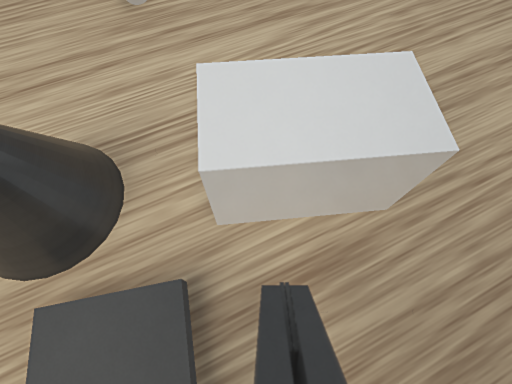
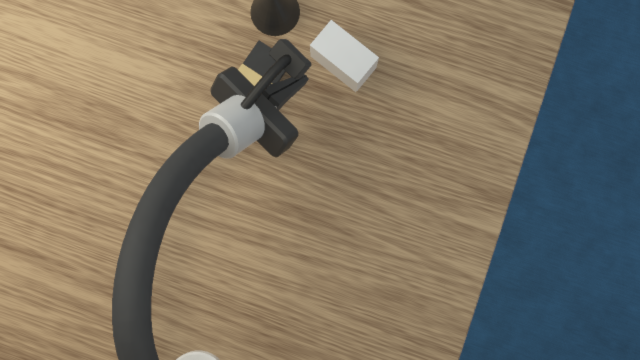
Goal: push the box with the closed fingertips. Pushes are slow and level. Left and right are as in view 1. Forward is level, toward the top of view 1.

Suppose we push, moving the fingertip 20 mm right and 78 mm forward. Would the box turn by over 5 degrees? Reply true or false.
false

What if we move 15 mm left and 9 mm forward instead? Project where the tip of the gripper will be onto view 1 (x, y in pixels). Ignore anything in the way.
(236, 268)
